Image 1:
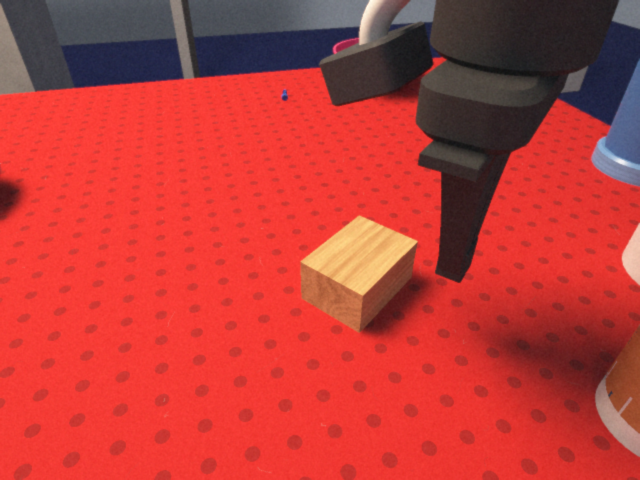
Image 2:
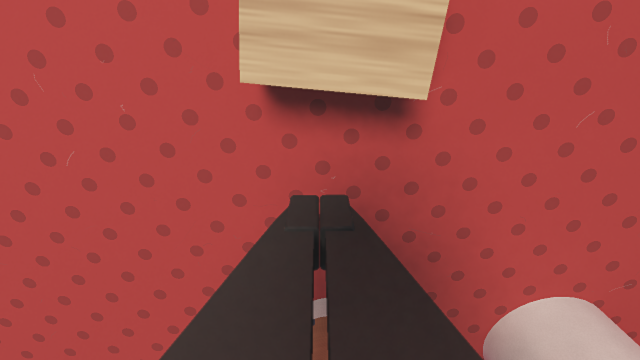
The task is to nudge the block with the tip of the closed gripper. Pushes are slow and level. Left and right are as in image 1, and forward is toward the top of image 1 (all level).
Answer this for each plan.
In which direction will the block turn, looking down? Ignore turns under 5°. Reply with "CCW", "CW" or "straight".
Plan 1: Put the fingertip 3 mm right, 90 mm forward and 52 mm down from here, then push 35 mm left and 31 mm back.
straight
